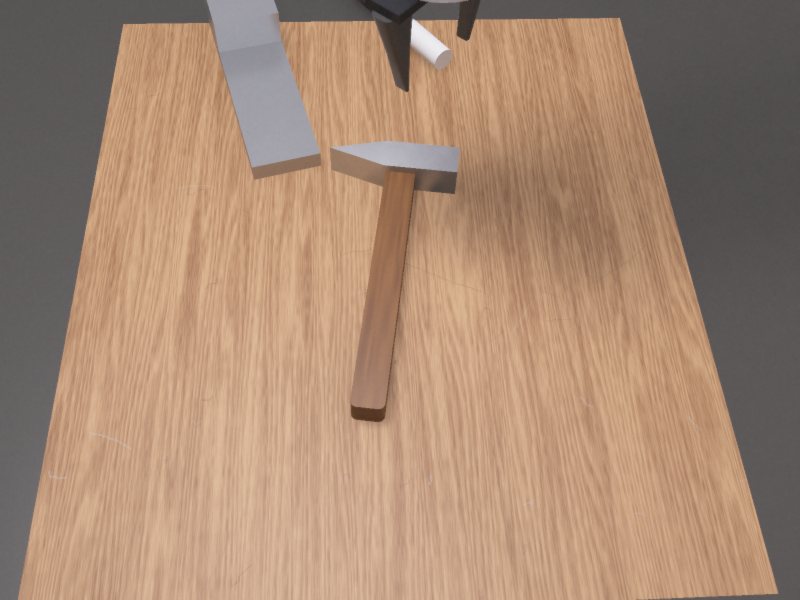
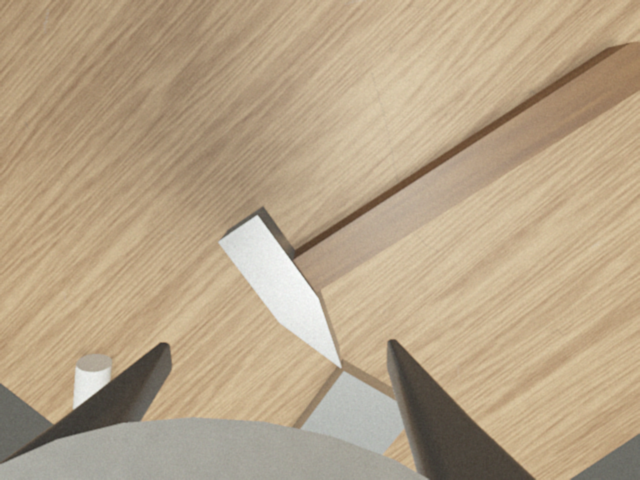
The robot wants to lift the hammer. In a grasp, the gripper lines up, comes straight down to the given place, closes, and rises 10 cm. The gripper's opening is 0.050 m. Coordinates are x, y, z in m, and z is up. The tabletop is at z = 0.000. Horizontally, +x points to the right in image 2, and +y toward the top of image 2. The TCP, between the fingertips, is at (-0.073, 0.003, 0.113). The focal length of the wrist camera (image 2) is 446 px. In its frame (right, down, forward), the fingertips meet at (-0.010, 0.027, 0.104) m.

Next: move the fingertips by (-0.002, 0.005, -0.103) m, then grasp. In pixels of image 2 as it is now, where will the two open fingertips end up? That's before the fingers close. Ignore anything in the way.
(238, 225) and (349, 224)

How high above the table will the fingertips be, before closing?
0.010 m

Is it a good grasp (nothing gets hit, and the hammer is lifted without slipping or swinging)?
No.

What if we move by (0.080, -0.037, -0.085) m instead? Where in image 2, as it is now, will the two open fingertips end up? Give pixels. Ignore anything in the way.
(424, 328) and (538, 327)

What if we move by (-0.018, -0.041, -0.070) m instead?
(191, 356) and (314, 354)

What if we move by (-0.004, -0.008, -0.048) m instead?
(207, 302) and (354, 300)

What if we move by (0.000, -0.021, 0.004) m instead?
(173, 442) and (385, 440)

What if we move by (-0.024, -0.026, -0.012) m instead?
(104, 419) and (286, 416)

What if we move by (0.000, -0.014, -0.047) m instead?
(218, 320) and (365, 318)
